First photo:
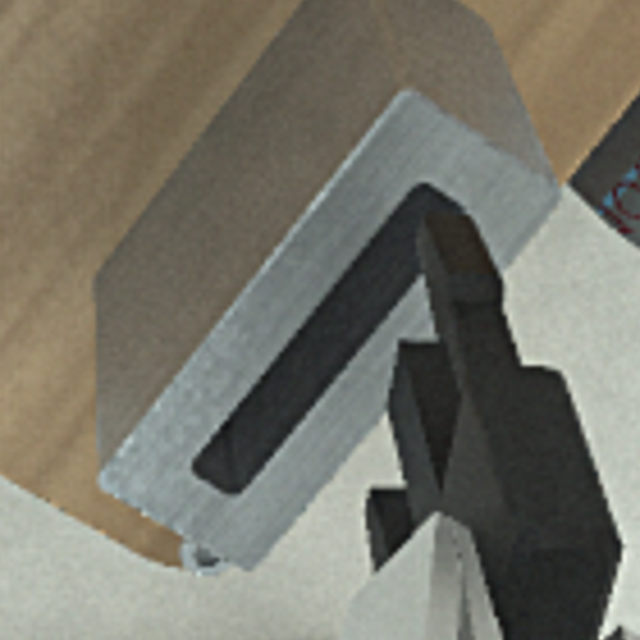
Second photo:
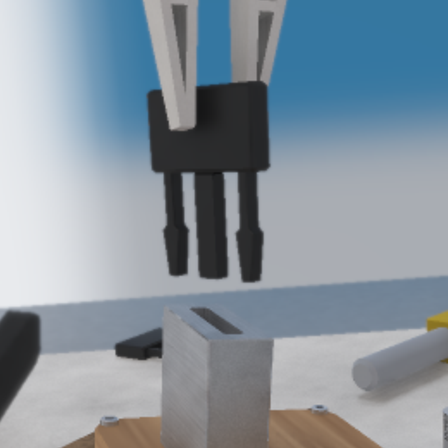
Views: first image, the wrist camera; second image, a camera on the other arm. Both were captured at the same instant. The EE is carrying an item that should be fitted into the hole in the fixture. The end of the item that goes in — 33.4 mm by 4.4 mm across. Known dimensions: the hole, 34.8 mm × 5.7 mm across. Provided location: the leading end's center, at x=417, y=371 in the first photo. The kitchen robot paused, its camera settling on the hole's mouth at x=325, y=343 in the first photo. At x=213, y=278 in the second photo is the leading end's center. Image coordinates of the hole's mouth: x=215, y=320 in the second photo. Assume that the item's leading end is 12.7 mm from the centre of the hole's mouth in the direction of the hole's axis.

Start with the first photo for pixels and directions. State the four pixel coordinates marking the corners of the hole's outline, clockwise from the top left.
x=420, y=177, x=472, y=212, x=236, y=500, x=185, y=470

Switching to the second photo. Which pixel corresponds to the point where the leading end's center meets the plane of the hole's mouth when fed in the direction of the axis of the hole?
x=212, y=325

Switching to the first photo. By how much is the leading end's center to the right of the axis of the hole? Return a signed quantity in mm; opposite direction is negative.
+7.1

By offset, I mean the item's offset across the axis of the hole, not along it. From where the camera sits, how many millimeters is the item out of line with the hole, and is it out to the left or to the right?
7.1 mm, to the right

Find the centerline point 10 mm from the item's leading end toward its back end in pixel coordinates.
x=435, y=440

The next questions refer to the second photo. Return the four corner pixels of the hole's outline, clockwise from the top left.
x=188, y=308, x=207, y=307, x=245, y=333, x=224, y=334

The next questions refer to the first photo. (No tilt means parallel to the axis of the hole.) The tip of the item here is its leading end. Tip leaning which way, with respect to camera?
Toward the camera.

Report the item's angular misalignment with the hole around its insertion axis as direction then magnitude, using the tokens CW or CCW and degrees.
CCW 28.6

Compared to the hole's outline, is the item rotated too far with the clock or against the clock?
against

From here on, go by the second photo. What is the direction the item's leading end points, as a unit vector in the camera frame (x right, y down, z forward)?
[0.04, 0.96, 0.27]

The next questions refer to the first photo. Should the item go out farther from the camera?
Yes

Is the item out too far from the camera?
No

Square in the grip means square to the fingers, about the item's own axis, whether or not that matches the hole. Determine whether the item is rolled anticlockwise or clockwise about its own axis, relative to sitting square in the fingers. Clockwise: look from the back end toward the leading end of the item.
anticlockwise

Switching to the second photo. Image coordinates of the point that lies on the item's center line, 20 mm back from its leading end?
x=210, y=200

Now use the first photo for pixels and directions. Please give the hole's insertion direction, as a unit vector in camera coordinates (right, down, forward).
[0.00, -0.53, 0.85]

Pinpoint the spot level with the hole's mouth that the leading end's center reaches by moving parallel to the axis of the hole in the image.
x=400, y=303

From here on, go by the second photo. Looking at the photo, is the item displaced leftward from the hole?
Yes

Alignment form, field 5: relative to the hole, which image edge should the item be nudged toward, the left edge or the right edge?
Right edge
